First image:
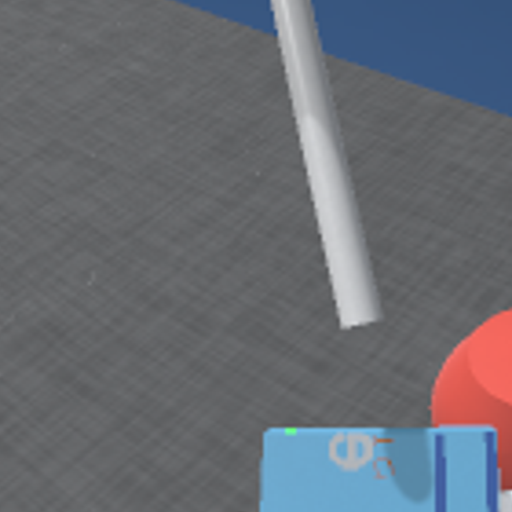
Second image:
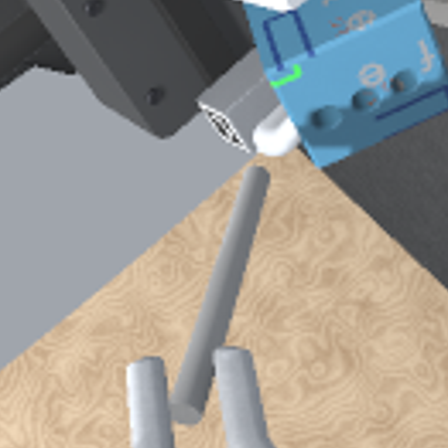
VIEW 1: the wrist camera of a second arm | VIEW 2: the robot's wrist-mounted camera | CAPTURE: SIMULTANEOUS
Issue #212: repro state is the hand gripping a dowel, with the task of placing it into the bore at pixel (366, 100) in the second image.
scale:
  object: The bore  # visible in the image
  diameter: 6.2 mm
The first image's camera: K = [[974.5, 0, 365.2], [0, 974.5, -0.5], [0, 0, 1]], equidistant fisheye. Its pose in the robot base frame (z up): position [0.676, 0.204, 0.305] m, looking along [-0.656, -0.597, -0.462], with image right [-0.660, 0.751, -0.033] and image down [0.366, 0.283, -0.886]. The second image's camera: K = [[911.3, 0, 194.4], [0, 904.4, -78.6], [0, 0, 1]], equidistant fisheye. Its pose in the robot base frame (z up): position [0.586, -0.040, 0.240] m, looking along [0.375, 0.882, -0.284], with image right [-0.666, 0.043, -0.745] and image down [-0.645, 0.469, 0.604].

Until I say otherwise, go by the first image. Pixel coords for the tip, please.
(363, 324)

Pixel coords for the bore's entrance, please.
(400, 447)

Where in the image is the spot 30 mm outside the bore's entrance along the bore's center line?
(399, 266)

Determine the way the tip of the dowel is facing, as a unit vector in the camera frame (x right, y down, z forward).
[0.22, 0.91, -0.36]

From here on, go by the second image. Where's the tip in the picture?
(257, 176)

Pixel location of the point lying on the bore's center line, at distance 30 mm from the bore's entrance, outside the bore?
(407, 195)

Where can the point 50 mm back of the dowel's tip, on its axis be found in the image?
(202, 357)

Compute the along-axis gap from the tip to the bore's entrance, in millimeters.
11.9 mm

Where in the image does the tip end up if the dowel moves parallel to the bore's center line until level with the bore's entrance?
(248, 139)

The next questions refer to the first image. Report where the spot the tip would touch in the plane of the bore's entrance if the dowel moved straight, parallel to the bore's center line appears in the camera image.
(361, 411)

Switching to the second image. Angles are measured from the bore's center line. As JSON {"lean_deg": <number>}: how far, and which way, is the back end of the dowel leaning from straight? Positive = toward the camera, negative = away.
{"lean_deg": 10.6}

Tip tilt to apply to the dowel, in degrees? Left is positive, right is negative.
+17.1°

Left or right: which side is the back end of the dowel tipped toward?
Left

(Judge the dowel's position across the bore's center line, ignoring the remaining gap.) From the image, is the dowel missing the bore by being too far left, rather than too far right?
Yes

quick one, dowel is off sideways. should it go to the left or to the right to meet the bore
to the right

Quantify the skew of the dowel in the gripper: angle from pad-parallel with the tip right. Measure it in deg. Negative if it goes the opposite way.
19.2
